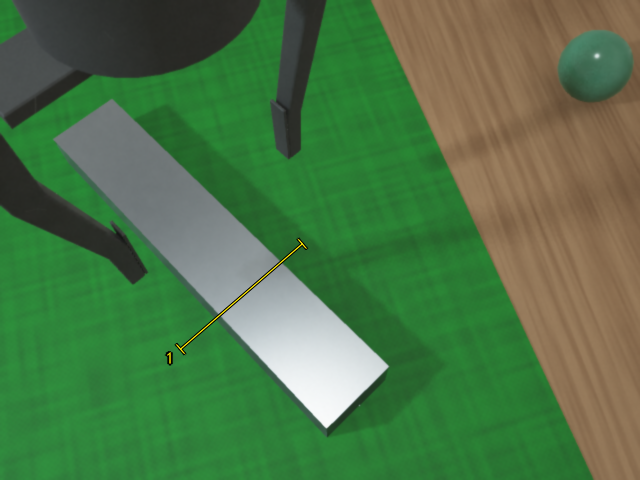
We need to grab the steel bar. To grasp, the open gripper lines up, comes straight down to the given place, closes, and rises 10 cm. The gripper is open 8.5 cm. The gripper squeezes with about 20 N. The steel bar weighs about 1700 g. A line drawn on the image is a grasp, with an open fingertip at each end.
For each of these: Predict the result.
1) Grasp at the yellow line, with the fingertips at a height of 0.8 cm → It swings in the fingers, since they grip too far from its center of mass.
